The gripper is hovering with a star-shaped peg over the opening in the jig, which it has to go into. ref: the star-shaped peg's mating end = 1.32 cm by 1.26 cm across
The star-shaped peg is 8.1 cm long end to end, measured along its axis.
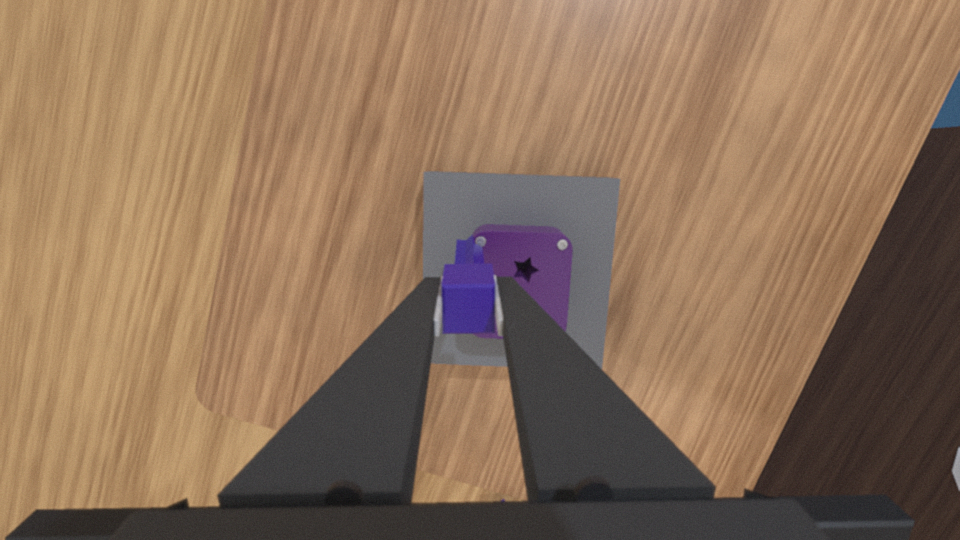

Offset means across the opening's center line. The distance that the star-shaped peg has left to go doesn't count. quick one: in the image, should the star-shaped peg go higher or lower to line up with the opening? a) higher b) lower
b
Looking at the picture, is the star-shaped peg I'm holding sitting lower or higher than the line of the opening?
higher
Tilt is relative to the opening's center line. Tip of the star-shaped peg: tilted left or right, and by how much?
Left by 3°
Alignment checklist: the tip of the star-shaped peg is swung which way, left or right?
left
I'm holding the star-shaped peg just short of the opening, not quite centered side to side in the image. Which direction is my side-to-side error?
Leftward.
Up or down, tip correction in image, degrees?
Down 5°
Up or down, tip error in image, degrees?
Up 5°
